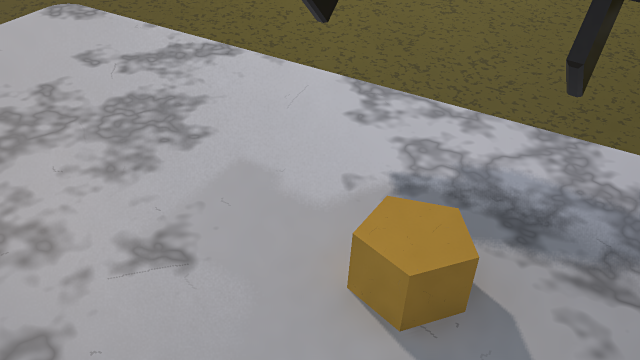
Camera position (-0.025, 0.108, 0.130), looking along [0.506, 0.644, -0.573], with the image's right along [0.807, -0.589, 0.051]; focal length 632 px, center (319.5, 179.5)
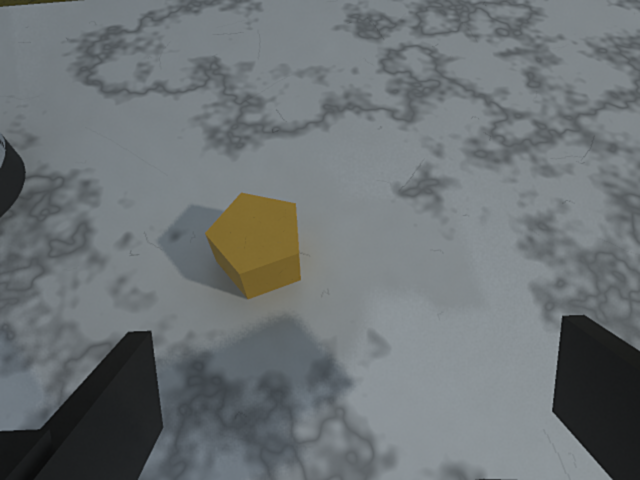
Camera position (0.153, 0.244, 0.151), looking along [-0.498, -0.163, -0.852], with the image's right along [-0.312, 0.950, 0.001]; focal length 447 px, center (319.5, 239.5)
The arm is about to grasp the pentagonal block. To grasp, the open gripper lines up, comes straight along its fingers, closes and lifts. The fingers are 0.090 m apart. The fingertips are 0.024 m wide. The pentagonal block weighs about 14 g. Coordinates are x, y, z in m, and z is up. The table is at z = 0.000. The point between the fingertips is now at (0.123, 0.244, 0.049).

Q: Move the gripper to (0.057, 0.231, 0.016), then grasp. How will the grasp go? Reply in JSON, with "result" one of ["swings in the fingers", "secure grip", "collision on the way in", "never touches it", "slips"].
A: {"result": "collision on the way in"}
